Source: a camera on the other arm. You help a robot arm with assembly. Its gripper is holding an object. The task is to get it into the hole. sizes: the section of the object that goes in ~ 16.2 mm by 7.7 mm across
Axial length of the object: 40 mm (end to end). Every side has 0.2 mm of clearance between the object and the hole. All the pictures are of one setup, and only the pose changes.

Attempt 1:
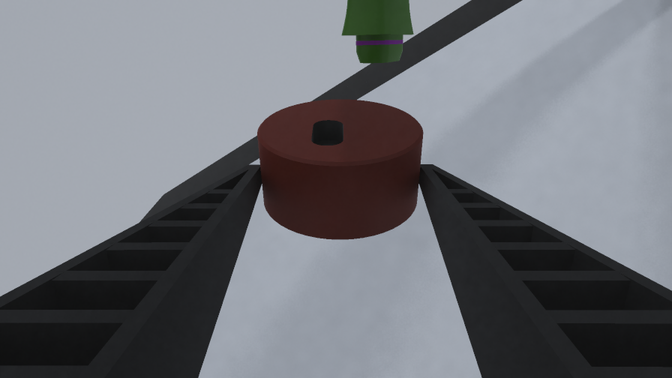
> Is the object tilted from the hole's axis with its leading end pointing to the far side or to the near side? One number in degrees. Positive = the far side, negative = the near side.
-13
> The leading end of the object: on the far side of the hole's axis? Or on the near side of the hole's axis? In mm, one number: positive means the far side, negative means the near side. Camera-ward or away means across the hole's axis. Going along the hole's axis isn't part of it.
-2.3
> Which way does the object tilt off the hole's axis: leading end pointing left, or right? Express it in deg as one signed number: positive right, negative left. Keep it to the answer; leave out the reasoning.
1
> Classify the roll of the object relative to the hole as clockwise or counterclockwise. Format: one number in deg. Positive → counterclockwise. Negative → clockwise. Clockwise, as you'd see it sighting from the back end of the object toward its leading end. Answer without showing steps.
-24

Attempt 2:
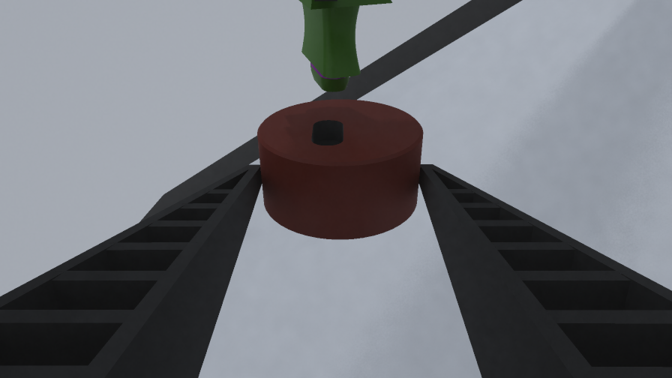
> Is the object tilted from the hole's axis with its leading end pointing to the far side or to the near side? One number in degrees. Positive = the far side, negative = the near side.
2
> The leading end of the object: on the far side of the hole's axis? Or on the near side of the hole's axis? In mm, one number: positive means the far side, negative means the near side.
12.5
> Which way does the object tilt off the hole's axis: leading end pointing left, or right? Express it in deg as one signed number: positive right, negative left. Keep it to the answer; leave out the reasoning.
0
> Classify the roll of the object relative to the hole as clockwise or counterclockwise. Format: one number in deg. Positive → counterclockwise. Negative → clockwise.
18

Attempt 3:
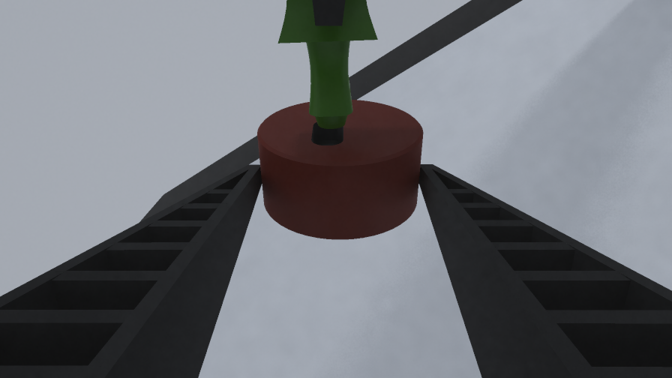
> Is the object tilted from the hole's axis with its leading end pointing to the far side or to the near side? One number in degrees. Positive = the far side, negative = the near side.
3
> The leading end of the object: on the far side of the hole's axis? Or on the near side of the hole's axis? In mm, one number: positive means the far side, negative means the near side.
-4.2
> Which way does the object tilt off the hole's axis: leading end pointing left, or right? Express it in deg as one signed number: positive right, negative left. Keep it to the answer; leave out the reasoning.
1
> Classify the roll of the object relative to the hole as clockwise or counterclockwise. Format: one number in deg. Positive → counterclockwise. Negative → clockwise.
1

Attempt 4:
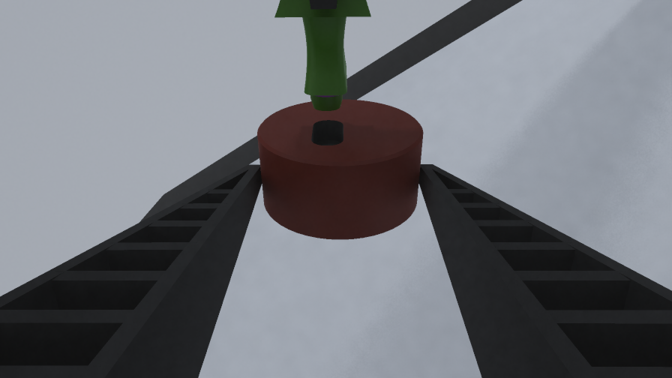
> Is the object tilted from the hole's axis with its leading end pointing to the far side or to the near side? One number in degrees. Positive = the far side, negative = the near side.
0
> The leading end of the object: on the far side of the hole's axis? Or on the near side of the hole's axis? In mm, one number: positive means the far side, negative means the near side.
0.0
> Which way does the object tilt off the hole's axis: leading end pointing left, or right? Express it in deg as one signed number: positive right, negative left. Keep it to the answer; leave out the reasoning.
0
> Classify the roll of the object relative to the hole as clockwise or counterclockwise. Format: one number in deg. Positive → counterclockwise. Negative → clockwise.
0
